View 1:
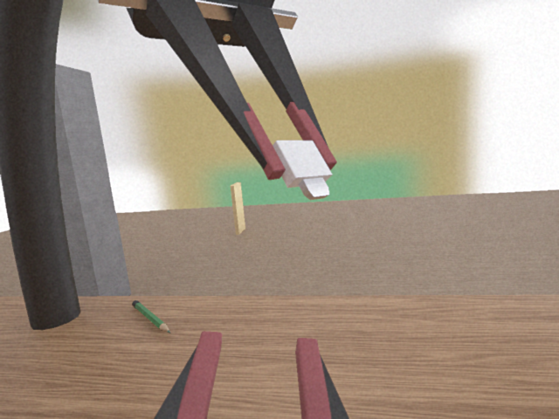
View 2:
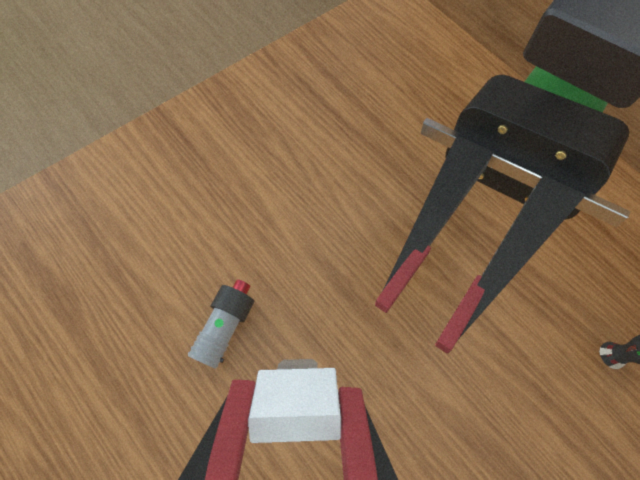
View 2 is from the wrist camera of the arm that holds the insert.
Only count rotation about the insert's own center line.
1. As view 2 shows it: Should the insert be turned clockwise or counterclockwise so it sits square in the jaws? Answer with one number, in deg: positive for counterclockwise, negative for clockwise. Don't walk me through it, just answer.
-7
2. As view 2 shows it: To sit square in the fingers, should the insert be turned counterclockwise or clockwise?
clockwise
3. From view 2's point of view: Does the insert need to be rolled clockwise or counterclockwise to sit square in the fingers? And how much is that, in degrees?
clockwise, 7°
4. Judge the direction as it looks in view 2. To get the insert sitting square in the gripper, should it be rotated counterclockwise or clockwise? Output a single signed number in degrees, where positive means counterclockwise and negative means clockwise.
-7
